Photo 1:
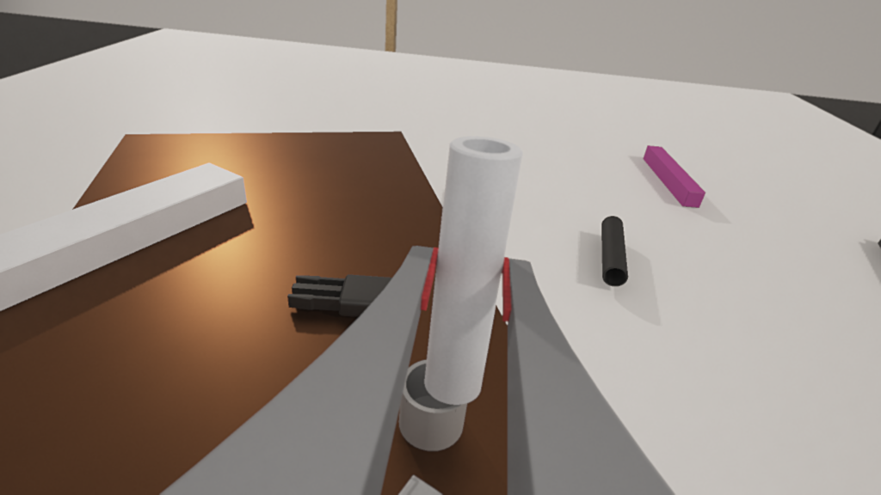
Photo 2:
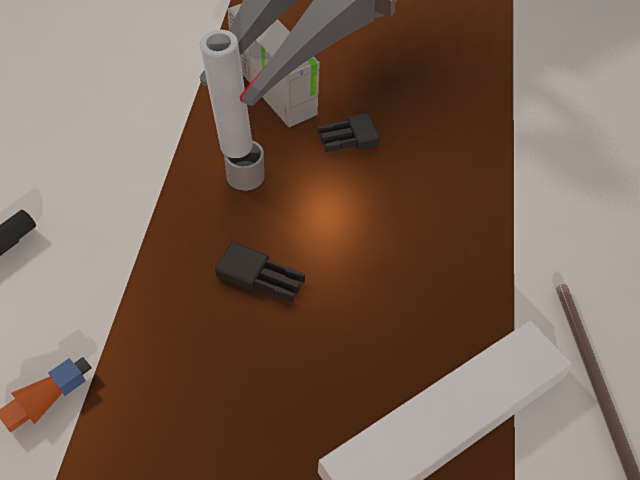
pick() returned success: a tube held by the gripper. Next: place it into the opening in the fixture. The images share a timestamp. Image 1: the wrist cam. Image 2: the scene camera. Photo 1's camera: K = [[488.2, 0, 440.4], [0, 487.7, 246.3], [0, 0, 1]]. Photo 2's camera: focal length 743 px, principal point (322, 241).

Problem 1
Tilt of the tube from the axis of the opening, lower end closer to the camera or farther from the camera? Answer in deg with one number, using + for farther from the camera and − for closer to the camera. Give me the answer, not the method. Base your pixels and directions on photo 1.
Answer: -5

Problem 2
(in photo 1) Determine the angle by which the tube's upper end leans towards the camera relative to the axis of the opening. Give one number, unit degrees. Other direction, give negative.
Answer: -5

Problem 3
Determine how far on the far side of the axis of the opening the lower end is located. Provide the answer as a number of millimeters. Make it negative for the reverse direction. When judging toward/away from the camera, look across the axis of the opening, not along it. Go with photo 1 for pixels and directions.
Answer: -1.0

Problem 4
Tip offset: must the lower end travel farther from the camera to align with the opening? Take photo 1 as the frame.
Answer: Yes

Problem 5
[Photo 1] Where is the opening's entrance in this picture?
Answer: (435, 384)

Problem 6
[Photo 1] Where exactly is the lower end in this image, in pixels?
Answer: (452, 383)

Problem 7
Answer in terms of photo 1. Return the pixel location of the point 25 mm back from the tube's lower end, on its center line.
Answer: (461, 323)

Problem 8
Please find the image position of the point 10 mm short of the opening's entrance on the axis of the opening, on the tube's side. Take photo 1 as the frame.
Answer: (437, 364)

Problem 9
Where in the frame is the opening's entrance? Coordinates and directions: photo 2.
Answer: (243, 153)

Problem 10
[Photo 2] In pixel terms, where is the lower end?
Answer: (236, 145)

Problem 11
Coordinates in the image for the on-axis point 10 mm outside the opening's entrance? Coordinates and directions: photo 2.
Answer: (243, 141)

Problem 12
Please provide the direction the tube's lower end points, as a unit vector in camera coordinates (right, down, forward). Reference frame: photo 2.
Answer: [0.01, 0.52, 0.85]

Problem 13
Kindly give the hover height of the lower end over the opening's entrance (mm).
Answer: 2.9

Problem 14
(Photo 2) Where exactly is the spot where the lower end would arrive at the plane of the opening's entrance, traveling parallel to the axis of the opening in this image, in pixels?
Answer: (236, 148)

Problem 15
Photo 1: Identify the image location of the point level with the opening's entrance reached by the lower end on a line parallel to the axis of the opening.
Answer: (451, 389)
